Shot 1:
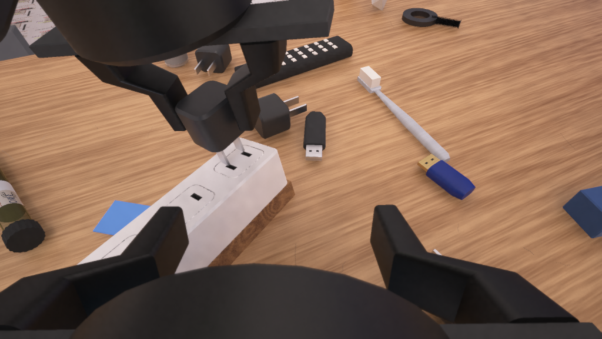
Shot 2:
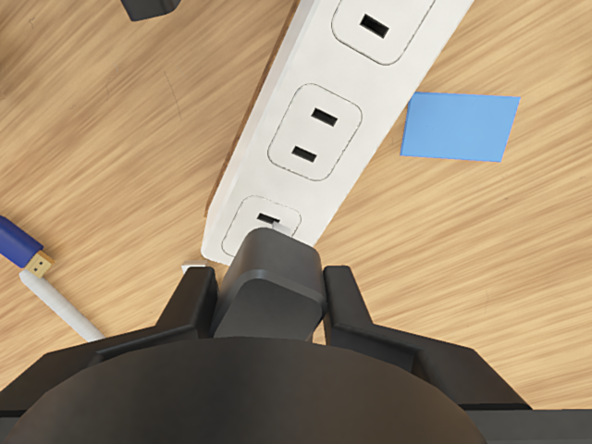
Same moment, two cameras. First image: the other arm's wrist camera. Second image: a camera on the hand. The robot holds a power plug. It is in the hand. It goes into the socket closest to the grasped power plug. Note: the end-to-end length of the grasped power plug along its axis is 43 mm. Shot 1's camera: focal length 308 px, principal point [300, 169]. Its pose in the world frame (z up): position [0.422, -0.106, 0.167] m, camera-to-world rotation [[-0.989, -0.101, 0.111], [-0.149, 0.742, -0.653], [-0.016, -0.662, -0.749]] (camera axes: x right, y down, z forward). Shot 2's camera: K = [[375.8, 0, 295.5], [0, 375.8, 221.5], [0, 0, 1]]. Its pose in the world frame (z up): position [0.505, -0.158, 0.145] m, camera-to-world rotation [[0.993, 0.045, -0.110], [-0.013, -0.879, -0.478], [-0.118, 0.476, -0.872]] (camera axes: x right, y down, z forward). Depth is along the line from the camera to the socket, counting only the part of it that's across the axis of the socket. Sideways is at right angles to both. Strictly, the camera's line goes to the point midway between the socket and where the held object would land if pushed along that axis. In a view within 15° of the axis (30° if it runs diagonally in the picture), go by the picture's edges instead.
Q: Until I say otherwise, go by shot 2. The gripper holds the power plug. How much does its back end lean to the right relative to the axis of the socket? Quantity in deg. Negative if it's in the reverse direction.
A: -4.0
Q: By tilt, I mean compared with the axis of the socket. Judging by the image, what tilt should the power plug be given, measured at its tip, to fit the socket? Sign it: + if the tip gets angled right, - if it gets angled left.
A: -4.0°
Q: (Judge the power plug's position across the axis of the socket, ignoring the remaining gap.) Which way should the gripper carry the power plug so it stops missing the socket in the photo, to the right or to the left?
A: It should carry it to the left.
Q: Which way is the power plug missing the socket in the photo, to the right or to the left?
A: It's missing it to the right.
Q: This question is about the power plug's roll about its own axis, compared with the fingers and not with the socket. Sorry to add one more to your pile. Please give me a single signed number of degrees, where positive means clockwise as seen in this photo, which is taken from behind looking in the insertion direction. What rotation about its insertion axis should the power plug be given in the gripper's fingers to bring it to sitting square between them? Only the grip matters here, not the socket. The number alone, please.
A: -27.5
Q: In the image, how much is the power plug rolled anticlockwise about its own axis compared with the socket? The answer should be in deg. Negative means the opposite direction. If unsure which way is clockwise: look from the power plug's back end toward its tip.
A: -1.3
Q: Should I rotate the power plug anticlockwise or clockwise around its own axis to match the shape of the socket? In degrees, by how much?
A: anticlockwise, 1.3°
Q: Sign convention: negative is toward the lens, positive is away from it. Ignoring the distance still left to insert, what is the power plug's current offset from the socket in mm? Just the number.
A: 2.5
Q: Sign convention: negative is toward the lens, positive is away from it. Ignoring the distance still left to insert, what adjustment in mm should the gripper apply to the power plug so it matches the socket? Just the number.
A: -2.5
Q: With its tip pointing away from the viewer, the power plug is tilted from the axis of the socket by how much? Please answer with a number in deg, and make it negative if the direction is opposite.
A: 8.2
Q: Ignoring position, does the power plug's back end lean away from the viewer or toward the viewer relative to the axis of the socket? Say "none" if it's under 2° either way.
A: toward
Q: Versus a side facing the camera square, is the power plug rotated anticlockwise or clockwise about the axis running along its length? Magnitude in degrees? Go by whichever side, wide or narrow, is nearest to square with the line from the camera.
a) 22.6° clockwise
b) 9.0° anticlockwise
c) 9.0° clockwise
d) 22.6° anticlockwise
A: a
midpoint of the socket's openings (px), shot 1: [238, 160]
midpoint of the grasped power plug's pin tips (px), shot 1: [233, 156]
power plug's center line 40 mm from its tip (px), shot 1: [207, 102]
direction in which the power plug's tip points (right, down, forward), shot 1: [0.16, 0.64, 0.75]
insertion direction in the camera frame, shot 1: [0.20, 0.74, 0.64]
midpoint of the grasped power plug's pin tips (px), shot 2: [273, 240]
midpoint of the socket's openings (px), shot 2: [260, 233]
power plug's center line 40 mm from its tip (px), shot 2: [267, 317]
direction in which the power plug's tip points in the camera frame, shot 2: [-0.02, -0.44, 0.90]
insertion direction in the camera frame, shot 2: [-0.09, -0.57, 0.82]
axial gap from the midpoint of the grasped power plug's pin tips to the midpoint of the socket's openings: 1.1 mm
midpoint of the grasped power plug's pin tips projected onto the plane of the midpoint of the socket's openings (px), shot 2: [273, 238]
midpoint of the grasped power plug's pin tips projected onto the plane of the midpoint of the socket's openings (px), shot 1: [233, 158]
